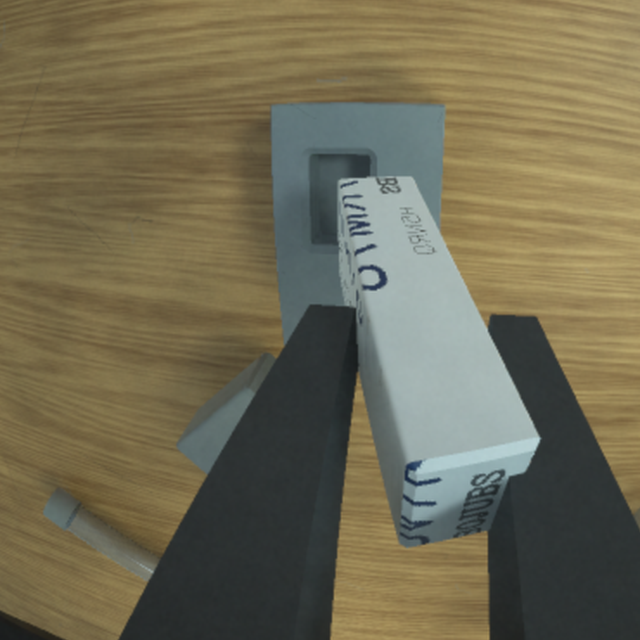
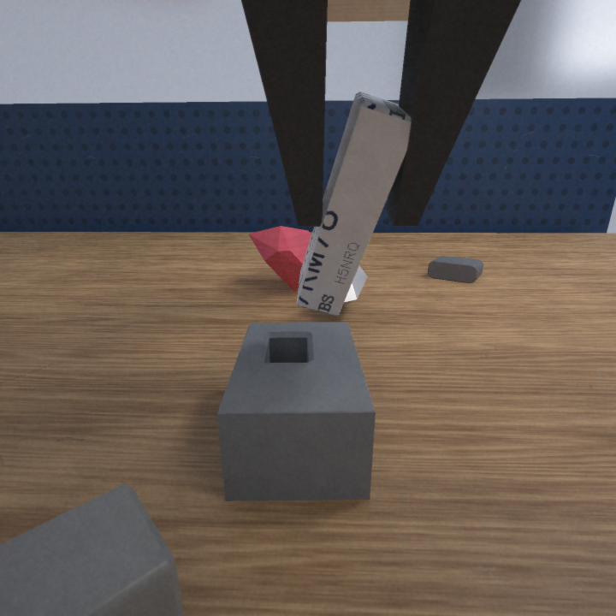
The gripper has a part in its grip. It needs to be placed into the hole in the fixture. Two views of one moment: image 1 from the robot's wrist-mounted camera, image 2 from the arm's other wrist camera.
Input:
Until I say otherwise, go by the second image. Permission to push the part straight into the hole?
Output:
Not yet. Tilt the part's tail end 16° to the left and 18° away from the viewer, pivoting on its tip. Shift the part 10.0 mm to the left. Then guide it straight in.
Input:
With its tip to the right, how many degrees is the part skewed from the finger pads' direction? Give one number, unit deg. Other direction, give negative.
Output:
-16
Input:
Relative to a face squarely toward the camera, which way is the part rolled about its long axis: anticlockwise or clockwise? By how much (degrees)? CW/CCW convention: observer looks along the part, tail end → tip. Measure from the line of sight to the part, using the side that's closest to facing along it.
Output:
anticlockwise, 9°
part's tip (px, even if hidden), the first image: [373, 224]
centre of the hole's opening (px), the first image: [338, 202]
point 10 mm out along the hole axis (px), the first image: [328, 212]
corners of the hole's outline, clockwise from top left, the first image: [307, 154], [369, 155], [369, 248], [309, 246]
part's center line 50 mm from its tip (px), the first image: [450, 464]
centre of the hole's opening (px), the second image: [287, 345]
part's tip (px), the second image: [317, 293]
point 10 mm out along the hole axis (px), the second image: [286, 317]
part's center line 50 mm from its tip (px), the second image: [377, 128]
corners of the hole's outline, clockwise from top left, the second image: [268, 333], [307, 333], [308, 360], [263, 360]
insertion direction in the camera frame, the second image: [0.00, 0.94, 0.33]
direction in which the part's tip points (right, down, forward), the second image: [-0.27, 0.77, 0.57]
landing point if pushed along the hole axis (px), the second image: [317, 345]
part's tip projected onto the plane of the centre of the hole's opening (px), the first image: [383, 203]
